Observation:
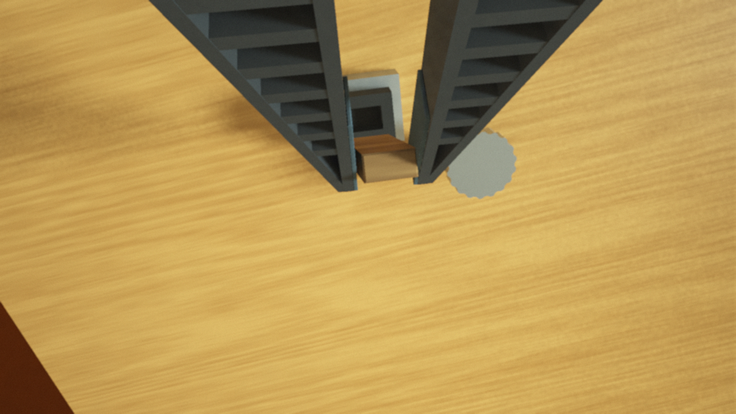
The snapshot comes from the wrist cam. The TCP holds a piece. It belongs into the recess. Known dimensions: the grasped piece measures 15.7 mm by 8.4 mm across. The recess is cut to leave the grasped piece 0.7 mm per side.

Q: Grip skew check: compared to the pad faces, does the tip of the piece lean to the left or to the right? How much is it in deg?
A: Left, 6°

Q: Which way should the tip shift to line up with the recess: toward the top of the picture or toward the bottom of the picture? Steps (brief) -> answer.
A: Tip at [368, 147], recess at [361, 119]
Gap along the axis ≈ 23.3 mm
Pushed straight in, it lands at [364, 131]
Its miss has a component of 11.7 px toward the bottom of the picture
Scale that way ≈ 2.41 px/mm
Offset = 11.7 / 2.41 = 4.9 mm
=> Up

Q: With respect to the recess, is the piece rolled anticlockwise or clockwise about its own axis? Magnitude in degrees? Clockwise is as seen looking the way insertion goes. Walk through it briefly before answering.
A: Across its tip, its midline runs from [367, 137] to [369, 157]
Matched to the recess, that would run from [366, 137] to [369, 157]
So it's rolled about 2° clockwise
=> Clockwise, 2°

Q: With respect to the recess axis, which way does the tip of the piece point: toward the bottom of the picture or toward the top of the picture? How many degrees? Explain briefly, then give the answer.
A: Tip at [368, 147]
30 mm back along its center line: [382, 159]
If it were straight, that would be at [373, 175]
The difference has a component of 15.4 px toward the top of the picture
At about 3.07 px/mm, that's 15.4 / 3.07 = 5.0 mm
Its back end leans asin(5.0 / 30) = 10° that way, so its tip points toward the bottom of the picture
=> Down, 10°

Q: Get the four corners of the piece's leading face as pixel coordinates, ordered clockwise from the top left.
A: [347, 140], [386, 135], [388, 155], [349, 160]

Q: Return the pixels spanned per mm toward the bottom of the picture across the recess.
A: 2.4

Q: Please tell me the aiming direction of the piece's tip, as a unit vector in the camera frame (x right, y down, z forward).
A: [-0.15, -0.23, 0.96]

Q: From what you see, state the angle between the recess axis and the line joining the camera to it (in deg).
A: 14°

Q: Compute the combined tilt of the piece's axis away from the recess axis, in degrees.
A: 11°
